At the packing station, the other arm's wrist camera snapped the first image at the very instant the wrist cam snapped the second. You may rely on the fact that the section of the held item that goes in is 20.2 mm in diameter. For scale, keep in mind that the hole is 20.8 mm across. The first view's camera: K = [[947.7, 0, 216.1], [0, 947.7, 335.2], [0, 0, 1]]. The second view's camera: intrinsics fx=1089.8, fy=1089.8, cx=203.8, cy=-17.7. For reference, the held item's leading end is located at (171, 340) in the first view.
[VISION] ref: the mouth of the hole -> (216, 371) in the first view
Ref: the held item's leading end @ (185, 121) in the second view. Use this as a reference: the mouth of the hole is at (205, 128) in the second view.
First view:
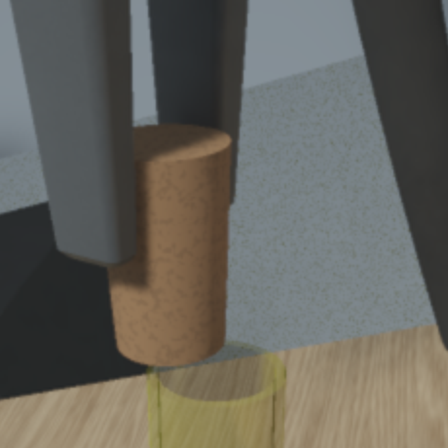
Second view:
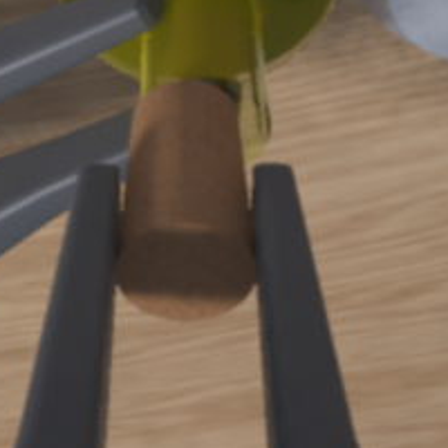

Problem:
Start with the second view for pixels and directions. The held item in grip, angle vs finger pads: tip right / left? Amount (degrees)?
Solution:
0°

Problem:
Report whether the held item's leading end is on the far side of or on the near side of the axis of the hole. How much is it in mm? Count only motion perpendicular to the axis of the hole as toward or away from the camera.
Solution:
Near side, 7 mm

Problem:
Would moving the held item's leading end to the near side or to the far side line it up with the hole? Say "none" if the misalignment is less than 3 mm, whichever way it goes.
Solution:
Far side
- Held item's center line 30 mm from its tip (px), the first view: (163, 171)
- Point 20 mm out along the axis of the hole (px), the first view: (216, 264)
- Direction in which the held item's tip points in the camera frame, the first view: [0.02, 0.89, 0.45]
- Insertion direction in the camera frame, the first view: [0.00, 0.89, 0.45]
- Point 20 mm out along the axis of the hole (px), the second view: (209, 207)
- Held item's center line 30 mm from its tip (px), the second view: (186, 249)
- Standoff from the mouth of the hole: 6 mm
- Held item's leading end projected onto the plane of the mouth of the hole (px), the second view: (185, 100)
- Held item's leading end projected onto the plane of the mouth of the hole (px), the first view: (172, 369)
